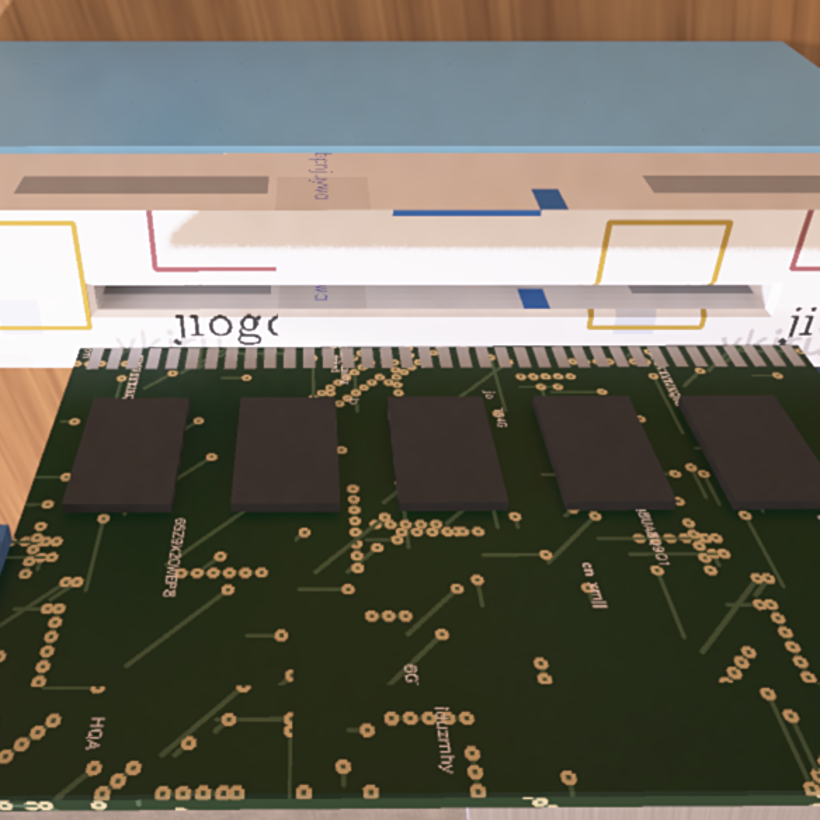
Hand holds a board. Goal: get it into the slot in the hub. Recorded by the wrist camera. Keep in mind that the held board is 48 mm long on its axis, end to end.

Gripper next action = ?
It's lined up and straight, so guide it straight in.
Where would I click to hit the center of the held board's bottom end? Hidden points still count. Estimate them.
[438, 351]
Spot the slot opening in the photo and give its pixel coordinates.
[433, 300]
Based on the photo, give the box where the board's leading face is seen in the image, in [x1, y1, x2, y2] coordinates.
[95, 343, 781, 358]
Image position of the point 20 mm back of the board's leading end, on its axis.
[465, 483]
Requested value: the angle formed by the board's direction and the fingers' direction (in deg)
0 deg
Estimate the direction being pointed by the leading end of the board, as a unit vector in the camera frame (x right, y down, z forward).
[-0.01, -0.55, 0.83]
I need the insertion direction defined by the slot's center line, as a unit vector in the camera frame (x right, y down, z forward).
[0.00, -0.55, 0.83]
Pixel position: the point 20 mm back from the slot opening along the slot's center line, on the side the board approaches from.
[456, 412]
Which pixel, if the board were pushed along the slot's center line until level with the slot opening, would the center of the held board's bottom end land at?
[429, 303]
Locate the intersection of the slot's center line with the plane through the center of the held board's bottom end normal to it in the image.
[443, 348]
